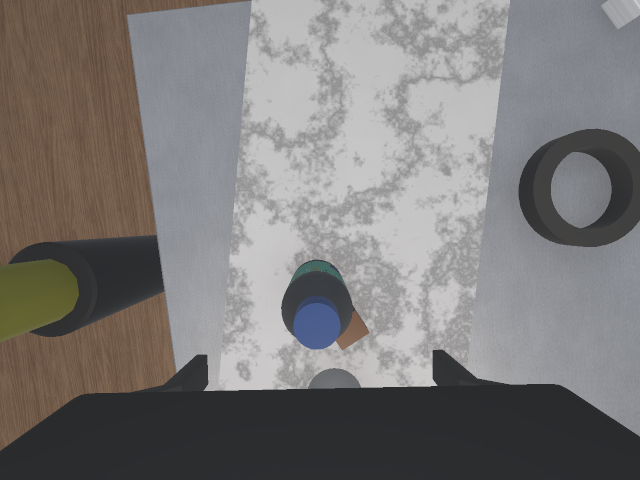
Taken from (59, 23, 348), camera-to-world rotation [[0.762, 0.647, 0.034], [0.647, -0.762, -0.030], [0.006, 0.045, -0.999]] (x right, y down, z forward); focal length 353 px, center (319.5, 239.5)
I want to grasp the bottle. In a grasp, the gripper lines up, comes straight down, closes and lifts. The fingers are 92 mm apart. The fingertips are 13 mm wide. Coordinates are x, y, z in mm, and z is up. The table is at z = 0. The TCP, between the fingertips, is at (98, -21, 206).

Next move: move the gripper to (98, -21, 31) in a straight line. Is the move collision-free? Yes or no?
No
